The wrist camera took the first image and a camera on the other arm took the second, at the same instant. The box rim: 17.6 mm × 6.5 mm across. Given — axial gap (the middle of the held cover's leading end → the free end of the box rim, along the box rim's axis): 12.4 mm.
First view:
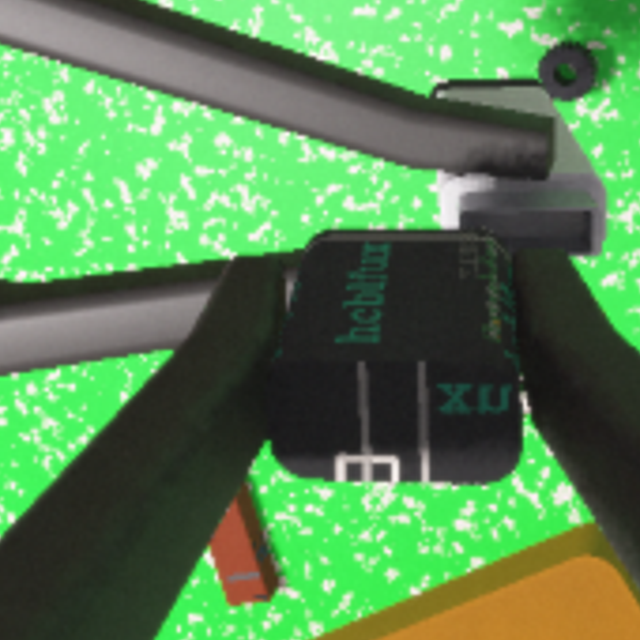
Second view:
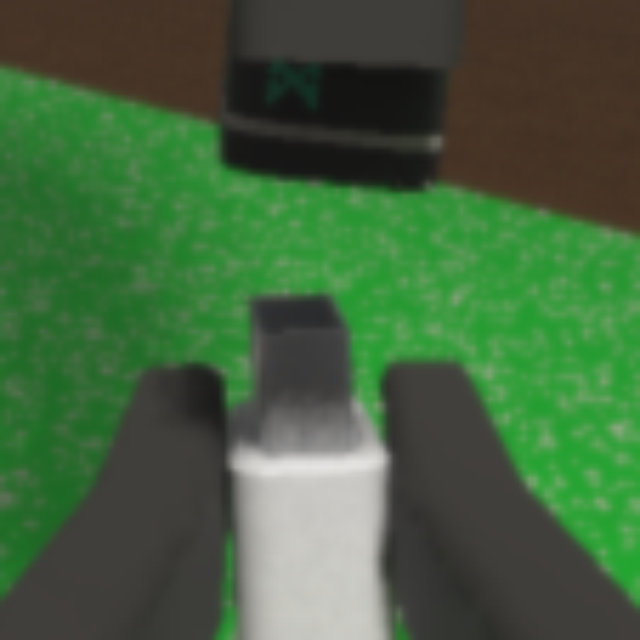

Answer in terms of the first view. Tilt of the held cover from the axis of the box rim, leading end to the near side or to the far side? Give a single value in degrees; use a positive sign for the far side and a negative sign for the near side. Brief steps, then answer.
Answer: If it were straight, the held cover would be seen about 19° from end-on
It's seen about 28° from end-on
Its rear end leans 28 - 19 = 9° to the far side, so its leading end points to the near side
So: -9
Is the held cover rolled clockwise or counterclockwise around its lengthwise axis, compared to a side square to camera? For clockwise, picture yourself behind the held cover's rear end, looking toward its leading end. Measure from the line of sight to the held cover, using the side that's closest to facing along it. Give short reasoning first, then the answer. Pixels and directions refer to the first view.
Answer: Across its leading end, its midline runs from (304, 276) to (510, 278)
Square to the camera, that would run from (304, 266) to (510, 289)
So it's rolled about 7° counterclockwise
So: Counterclockwise
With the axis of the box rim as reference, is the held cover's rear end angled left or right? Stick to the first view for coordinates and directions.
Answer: Left
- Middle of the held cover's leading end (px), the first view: (406, 277)
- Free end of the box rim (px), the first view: (530, 233)
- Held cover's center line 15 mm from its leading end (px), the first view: (400, 344)
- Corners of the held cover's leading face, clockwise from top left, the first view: (300, 226), (510, 226), (511, 328), (307, 326)
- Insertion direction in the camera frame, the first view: [0.09, -0.13, 0.99]
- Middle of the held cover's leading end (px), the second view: (319, 159)
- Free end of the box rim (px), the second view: (296, 313)
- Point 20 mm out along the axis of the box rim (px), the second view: (283, 37)
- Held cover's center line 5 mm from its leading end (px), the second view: (327, 81)
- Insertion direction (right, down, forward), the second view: [0.05, 1.00, -0.01]
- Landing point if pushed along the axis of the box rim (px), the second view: (328, 352)
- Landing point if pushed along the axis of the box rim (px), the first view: (406, 245)
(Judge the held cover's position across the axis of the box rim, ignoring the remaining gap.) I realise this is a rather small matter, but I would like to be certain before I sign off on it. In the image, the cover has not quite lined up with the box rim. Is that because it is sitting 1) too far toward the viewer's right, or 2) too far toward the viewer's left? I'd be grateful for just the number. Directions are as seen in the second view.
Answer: 1
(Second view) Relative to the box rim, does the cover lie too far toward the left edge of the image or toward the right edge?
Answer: It lies too far toward the right edge.
